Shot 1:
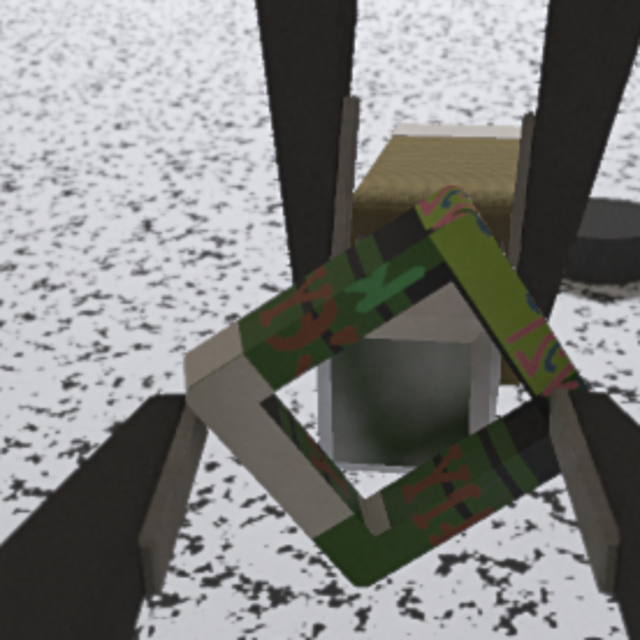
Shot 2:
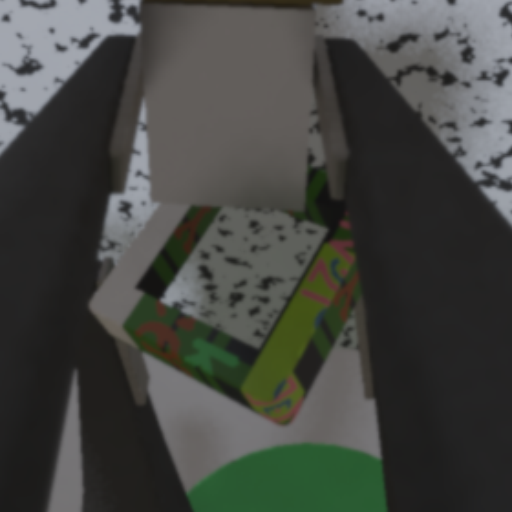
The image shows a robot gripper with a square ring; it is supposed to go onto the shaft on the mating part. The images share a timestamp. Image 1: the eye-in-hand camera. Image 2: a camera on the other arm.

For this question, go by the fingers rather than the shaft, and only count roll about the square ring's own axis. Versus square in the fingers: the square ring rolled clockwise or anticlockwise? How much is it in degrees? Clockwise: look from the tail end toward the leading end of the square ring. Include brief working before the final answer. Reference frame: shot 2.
Across its leading end, its midline runs from [170, 352] to [293, 159]
Square in the fingers, that would run from [230, 362] to [240, 156]
So it's rolled about 31° anticlockwise
So: anticlockwise, 31°

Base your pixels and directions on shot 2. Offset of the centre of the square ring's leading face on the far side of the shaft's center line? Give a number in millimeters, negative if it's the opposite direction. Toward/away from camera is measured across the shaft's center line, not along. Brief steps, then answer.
Shot 2: leading end at [235, 249], shaft at [232, 165]
Shot 1: leading end at [398, 381], shaft at [400, 404]
Let g be the gap along the axis, d the offset away from shot 2's camera, and s the offset to the right in shot 2
s ≈ 0.5 mm
In shot 2 it looks 10.9 mm out along the axis: 0.73 g - 0.68 d = 10.9
In shot 1 it looks -2.1 mm out along the axis: 0.44 g + 0.88 d - 0.19 s = -2.1
Solving: g = 8.7 mm, d = -6.6 mm
So: -6.6

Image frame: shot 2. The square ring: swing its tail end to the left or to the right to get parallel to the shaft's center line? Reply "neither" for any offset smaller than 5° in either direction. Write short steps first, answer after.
Leading end at [235, 249]
10 mm back along its center line: [259, 289]
If it were straight, that would be at [235, 300]
The difference has a component of 23.7 px to the right
At about 7.19 px/mm, that's 23.7 / 7.19 = 3.3 mm
Its tail end leans asin(3.3 / 10) = 19° that way, so its leading end points to the left
So: left

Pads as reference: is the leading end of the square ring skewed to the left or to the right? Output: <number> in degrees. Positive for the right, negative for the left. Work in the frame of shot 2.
-10

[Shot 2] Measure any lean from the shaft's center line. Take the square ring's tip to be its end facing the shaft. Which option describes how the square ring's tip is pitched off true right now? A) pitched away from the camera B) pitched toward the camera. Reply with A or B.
B

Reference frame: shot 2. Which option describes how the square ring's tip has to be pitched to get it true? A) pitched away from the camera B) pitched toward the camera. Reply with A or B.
A

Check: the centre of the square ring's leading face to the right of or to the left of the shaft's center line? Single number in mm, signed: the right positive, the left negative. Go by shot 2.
0.5

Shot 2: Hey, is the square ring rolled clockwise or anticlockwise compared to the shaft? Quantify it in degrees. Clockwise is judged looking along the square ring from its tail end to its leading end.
anticlockwise, 31°

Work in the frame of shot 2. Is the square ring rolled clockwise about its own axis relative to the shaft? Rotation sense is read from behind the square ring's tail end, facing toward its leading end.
no

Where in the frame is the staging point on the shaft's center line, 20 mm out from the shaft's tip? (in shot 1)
[371, 493]

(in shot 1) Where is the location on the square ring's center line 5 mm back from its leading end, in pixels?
[408, 409]

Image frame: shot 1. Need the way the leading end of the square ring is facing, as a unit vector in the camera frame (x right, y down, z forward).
[-0.18, -0.52, 0.84]

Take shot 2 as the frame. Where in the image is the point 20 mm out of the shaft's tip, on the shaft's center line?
[231, 268]

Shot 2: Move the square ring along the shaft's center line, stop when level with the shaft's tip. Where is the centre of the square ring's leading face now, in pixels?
[236, 201]

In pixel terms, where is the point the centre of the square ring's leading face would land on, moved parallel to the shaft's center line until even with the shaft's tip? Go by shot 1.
[409, 349]

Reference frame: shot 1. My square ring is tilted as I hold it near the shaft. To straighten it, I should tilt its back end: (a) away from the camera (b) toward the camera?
b

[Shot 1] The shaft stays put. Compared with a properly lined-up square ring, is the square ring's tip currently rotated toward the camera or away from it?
The tip is rotated 4° toward the camera.
